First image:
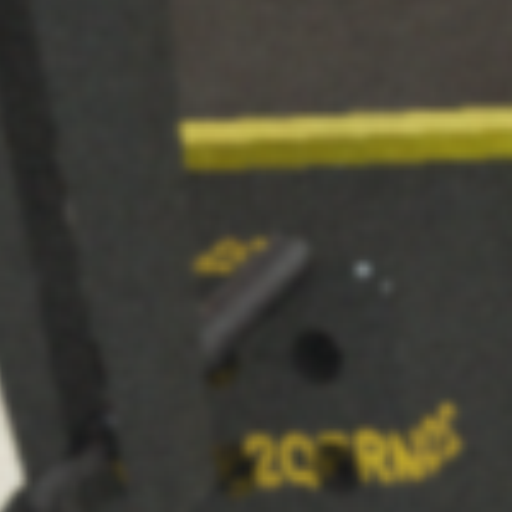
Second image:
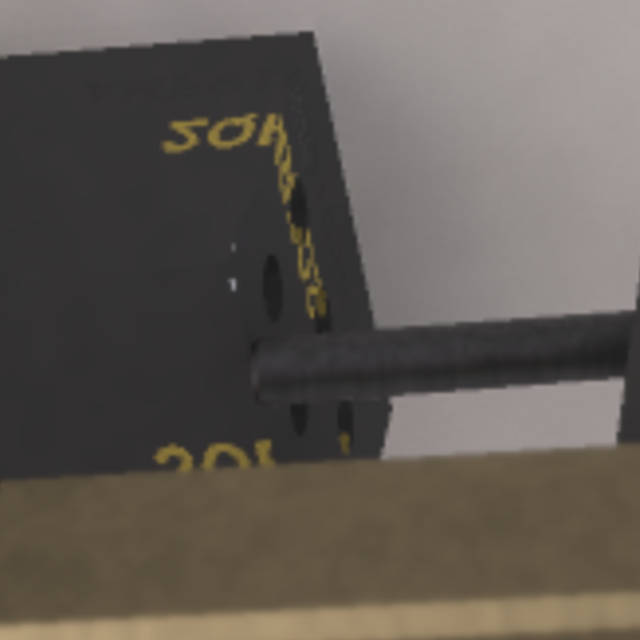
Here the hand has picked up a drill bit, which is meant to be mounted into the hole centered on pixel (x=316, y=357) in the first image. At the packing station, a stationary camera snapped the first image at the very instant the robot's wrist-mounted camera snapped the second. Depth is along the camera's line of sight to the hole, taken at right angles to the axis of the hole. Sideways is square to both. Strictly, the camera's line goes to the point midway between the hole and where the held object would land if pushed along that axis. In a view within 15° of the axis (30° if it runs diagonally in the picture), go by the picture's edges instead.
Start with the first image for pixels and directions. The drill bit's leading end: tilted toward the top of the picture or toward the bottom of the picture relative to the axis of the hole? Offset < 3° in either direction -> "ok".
up

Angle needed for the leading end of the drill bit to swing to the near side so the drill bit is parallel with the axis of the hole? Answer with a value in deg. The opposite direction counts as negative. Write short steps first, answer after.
If it were straight, the drill bit would be seen about 32° from end-on
It's seen about 43° from end-on
Its rear end leans 43 - 32 = 11° to the far side, so its leading end points to the near side
Final answer: -11

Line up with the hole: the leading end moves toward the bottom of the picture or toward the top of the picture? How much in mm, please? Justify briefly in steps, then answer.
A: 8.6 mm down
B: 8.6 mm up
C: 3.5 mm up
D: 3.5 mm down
Leading end at (293, 255), hole at (316, 357)
Gap along the axis ≈ 0.5 mm
Pushed straight in, it lands at (295, 253)
Its miss has a component of 95.2 px toward the top of the picture
Scale that way ≈ 11.06 px/mm
Offset = 95.2 / 11.06 = 8.6 mm
Final answer: A
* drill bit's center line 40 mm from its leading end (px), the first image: (64, 479)
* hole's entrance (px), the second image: (273, 288)
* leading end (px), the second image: (253, 372)
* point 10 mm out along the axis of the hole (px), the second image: (404, 280)
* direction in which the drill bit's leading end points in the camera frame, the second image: [-0.99, 0.06, -0.12]
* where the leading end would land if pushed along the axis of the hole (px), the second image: (246, 372)
